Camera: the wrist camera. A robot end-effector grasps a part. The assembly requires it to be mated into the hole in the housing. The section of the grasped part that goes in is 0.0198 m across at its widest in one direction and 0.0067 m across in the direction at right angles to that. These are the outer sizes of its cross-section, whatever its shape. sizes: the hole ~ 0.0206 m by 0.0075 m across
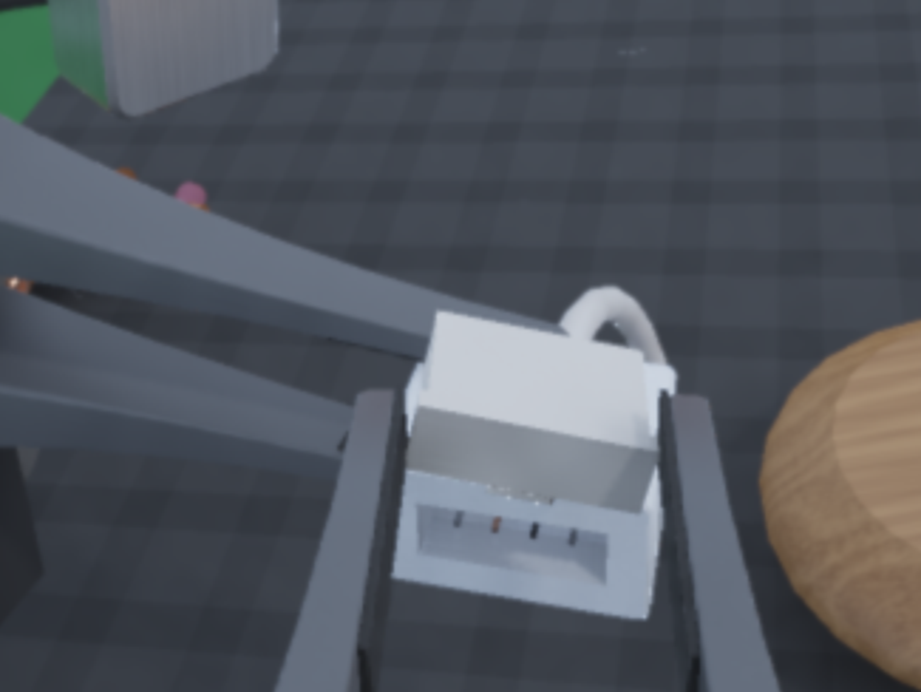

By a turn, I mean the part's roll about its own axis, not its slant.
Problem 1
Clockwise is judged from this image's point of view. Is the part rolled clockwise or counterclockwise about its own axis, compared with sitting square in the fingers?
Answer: Clockwise
